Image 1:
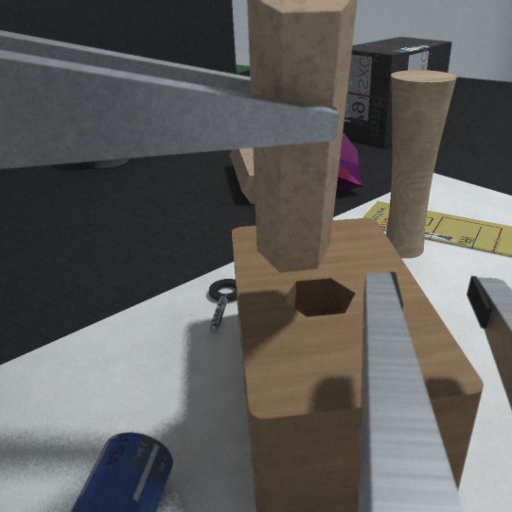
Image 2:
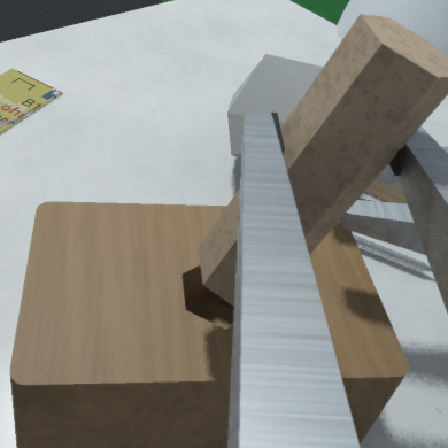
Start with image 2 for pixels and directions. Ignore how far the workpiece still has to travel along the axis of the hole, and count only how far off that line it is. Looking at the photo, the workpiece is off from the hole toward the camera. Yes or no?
Yes

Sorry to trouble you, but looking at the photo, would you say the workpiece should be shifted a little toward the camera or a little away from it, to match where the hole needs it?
away

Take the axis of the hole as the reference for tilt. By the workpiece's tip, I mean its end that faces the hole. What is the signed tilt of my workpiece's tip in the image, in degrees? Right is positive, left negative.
-16°

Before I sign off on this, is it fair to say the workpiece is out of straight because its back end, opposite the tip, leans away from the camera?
Yes

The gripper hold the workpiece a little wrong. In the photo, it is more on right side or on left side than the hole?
Right side
